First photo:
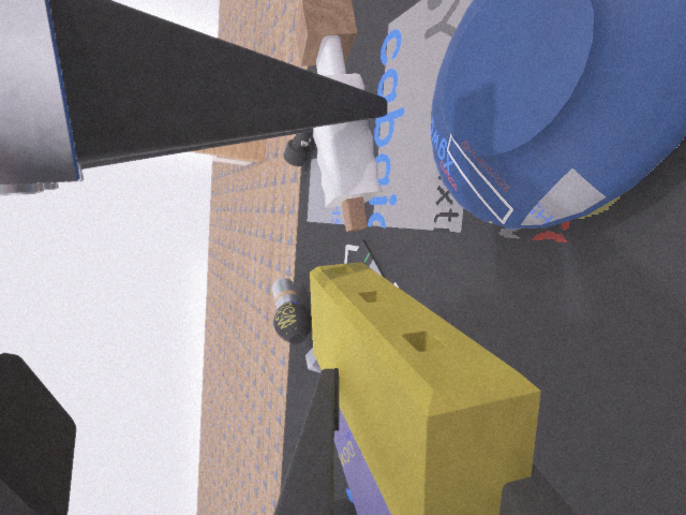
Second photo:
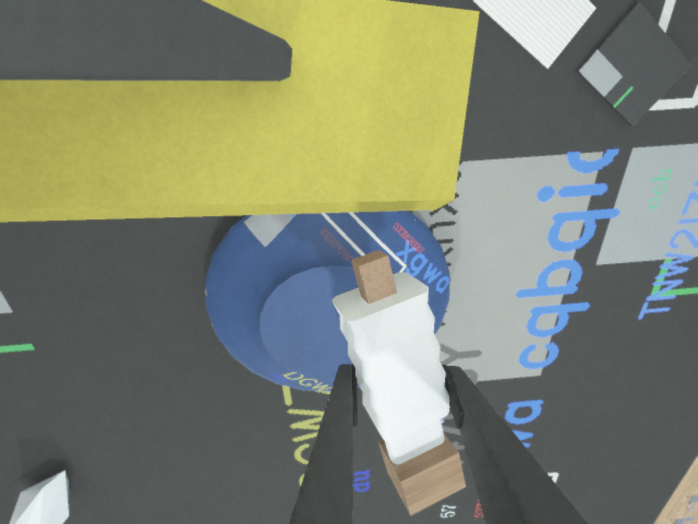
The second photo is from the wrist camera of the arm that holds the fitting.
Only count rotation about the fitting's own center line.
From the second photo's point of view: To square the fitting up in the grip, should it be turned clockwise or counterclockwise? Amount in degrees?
Clockwise, 19 deg
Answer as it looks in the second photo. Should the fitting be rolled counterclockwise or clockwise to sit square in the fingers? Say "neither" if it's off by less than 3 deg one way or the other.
Clockwise
